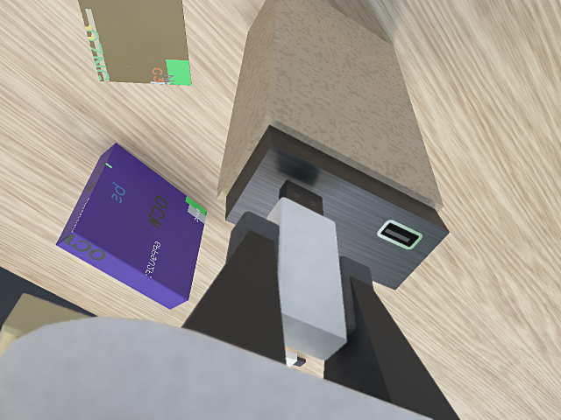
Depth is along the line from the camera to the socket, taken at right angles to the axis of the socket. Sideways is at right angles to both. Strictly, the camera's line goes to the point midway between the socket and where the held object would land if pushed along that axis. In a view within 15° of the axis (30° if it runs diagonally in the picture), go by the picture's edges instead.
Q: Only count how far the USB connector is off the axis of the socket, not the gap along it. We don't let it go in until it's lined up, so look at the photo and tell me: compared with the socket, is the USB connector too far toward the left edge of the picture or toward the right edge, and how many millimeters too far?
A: Toward the left edge, 23.6 mm

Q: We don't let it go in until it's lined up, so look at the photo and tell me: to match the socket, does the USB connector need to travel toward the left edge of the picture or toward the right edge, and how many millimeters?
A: Toward the right edge, 23.6 mm

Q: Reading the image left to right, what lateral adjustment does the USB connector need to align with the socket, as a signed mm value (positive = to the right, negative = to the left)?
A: +23.6 mm

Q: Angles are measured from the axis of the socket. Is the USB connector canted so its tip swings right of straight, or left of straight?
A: Right

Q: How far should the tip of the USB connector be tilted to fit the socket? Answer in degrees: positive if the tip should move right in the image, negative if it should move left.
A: -7°

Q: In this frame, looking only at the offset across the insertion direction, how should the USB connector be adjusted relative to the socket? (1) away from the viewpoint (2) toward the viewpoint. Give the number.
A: 1

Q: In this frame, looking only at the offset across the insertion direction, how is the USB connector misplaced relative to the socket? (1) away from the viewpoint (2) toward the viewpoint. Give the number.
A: 2

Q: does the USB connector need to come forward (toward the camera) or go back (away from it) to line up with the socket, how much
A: back, 31.1 mm
